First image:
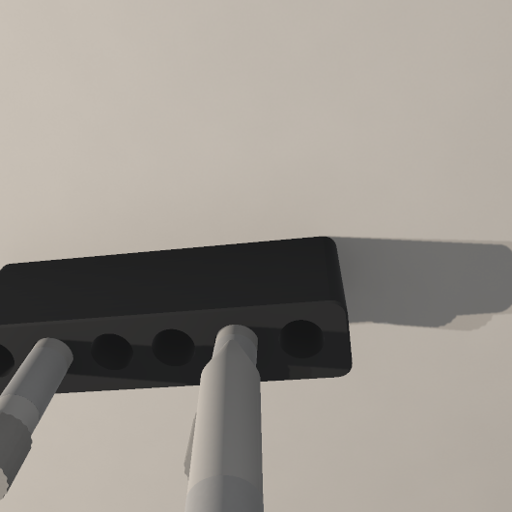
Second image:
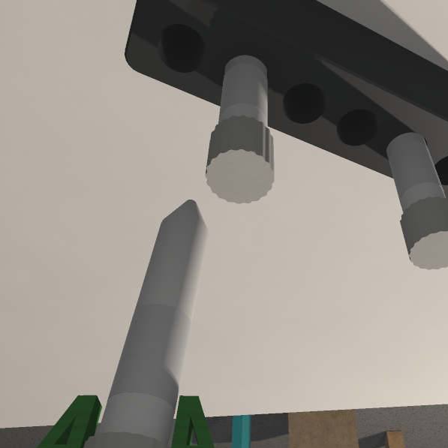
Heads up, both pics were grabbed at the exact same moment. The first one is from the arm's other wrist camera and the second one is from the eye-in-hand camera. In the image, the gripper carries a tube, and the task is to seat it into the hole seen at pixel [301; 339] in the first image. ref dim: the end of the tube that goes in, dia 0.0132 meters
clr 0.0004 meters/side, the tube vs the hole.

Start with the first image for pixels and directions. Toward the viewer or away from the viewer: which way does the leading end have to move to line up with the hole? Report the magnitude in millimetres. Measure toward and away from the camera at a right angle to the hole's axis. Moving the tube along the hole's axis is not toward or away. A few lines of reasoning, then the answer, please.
The first image: leading end at (232, 345), hole at (301, 339)
The second image: leading end at (191, 204), hole at (181, 49)
Let g be the gap along the axis, d the offset away from the first image's camera, and s the offset to the right in the first image
s ≈ -18.6 mm
In the first image it looks 1.4 mm out along the axis: 0.59 g + 0.81 d + 0.07 s = 1.4
In the second image it looks 38.2 mm out along the axis: 0.44 g - 0.87 d - 0.2 s = 38.2
Solving: g = 34.8 mm, d = -22.0 mm
Final answer: 22.0 mm away
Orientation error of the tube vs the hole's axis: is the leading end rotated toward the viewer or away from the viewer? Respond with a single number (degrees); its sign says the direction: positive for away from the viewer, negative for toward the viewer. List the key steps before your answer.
Leading end at (232, 345)
30 mm back along its center line: (227, 446)
If it were straight, that would be at (216, 444)
The difference has a component of 2.0 px away from the viewer
At about 4.11 px/mm, that's 2.0 / 4.11 = 0.5 mm
Its back end leans asin(0.5 / 30) = 1° that way, so its leading end points toward the viewer
Final answer: -1
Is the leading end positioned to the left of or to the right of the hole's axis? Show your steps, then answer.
Leading end at (232, 345), hole at (301, 339)
Gap along the axis ≈ 34.5 mm
Pushed straight in, it lands at (243, 272)
Its miss has a component of 61.5 px to the left
Scale that way ≈ 3.31 px/mm
Offset = 61.5 / 3.31 = 18.6 mm
Final answer: Left
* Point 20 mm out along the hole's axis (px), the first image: (302, 384)
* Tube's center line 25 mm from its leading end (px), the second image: (175, 266)
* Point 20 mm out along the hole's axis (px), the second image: (172, 84)
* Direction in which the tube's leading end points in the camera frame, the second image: [0.04, -0.74, 0.68]
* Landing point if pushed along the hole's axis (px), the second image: (201, 134)
